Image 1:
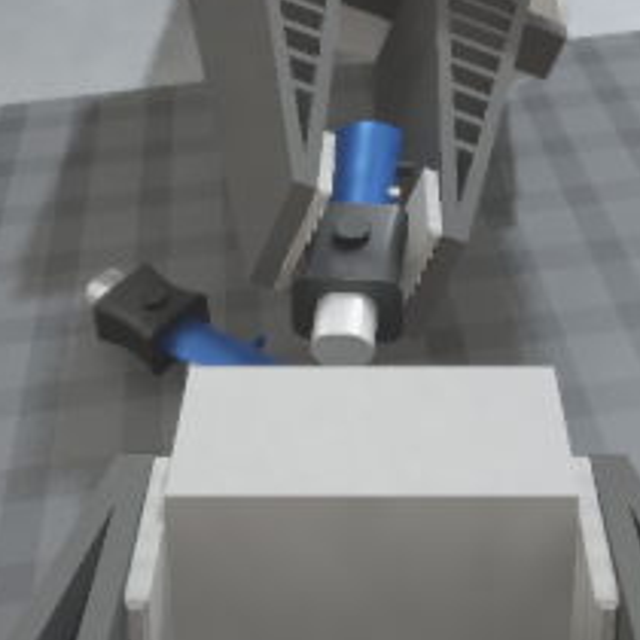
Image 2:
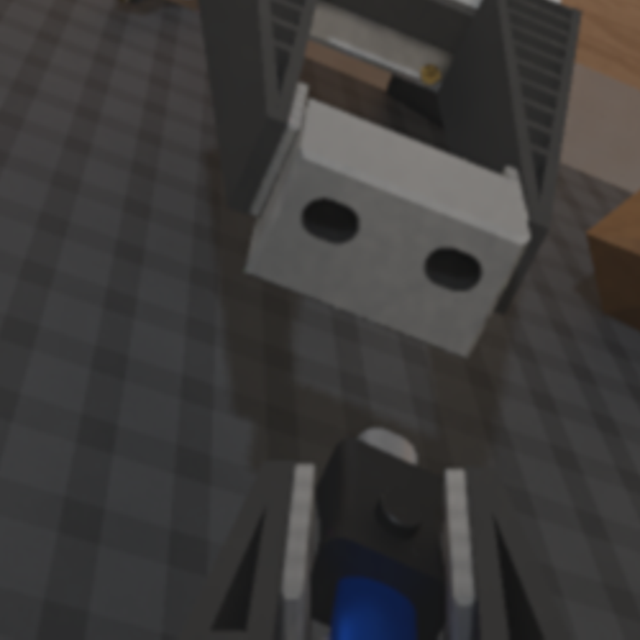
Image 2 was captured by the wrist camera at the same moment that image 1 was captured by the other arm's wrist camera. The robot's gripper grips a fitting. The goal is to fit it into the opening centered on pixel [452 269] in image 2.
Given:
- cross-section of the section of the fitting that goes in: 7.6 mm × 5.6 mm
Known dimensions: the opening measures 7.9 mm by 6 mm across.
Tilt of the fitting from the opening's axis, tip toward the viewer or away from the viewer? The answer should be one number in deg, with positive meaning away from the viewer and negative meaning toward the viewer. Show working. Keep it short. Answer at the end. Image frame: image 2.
If it were straight, the fitting would be seen about 42° from end-on
It's seen about 36° from end-on
Its back end leans 42 - 36 = 6° toward the viewer, so its tip points away from the viewer
Answer: 6
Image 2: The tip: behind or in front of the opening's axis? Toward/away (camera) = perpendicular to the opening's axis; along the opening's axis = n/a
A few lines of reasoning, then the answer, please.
Image 2: tip at [384, 452], opening at [452, 269]
Image 1: tip at [341, 351], opening at [278, 432]
Let g be the gap along the axis, d the offset away from image 2's camera, and s the offset to the right in image 2
s ≈ -9.7 mm
In image 2 it looks 19.5 mm out along the axis: 0.56 g + 0.83 d + 0.05 s = 19.5
In image 1 it looks 9.2 mm out along the axis: 0.67 g - 0.69 d + 0.25 s = 9.2
Solving: g = 24.9 mm, d = 7.3 mm
Answer: Behind
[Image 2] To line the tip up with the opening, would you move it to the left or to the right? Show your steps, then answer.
Tip at [384, 452], opening at [452, 269]
Gap along the axis ≈ 24.7 mm
Pushed straight in, it lands at [385, 317]
Its miss has a component of 69.2 px to the left
Scale that way ≈ 7.14 px/mm
Offset = 69.2 / 7.14 = 9.7 mm
Answer: Right
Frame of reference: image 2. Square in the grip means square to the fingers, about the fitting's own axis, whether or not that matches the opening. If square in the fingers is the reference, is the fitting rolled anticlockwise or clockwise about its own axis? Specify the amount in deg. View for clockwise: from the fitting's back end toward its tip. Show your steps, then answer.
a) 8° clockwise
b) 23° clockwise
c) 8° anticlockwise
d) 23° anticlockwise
Across its tip, its midline runs from [355, 439] to [413, 465]
Square in the fingers, that would run from [353, 450] to [416, 454]
So it's rolled about 23° clockwise
Answer: b
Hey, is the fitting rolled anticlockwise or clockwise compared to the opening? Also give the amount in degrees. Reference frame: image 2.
Clockwise, 1°
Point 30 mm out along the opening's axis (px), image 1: [296, 245]
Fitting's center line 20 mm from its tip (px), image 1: [355, 238]
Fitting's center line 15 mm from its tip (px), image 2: [379, 550]
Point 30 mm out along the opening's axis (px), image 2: [468, 431]
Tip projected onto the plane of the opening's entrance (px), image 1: [336, 521]
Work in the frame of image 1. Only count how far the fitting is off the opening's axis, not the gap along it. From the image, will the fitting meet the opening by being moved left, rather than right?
Yes
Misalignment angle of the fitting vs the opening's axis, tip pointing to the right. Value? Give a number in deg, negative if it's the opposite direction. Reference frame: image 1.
-4
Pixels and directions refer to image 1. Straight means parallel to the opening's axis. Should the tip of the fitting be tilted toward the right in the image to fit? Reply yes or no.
yes
